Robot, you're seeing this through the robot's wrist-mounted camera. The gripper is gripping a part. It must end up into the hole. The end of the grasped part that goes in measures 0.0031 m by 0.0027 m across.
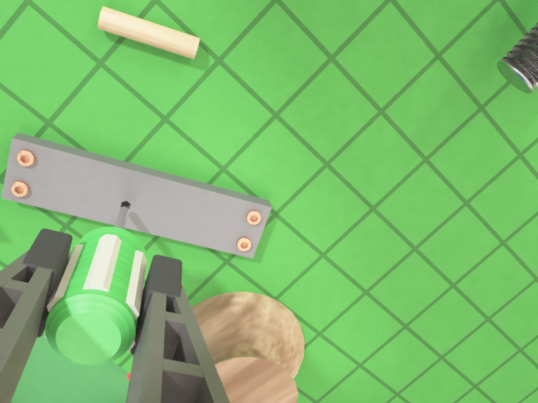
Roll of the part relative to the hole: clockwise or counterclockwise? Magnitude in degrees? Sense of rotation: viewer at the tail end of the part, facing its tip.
Unclear from this view: probably between 8 degrees clockwise and 22 degrees counterclockwise. I'd look again from closer, or from another side.
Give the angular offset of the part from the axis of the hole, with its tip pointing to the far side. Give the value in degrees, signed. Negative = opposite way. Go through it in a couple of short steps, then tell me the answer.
Tip at [123, 210]
50 mm back along its center line: [103, 285]
If it were straight, that would be at [102, 285]
The difference has a component of 0.3 px to the near side
At about 3.2 px/mm, that's 0.3 / 3.2 = 0.1 mm
Its tail end leans asin(0.1 / 50) = 0° that way
Answer: 0
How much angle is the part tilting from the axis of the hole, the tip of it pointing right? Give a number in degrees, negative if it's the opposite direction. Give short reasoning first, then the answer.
Tip at [123, 210]
50 mm back along its center line: [103, 285]
If it were straight, that would be at [102, 285]
The difference has a component of 0.6 px right
At about 3.85 px/mm, that's 0.6 / 3.85 = 0.2 mm
Its tail end leans asin(0.2 / 50) = 0° that way
Answer: 0
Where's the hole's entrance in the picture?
[125, 205]
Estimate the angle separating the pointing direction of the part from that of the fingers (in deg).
0
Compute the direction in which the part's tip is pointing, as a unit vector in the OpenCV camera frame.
[-0.14, -0.39, 0.91]
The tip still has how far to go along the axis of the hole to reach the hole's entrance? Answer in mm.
4.1 mm
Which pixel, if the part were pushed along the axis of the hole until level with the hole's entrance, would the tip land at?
[125, 205]
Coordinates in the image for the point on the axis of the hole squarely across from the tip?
[124, 210]
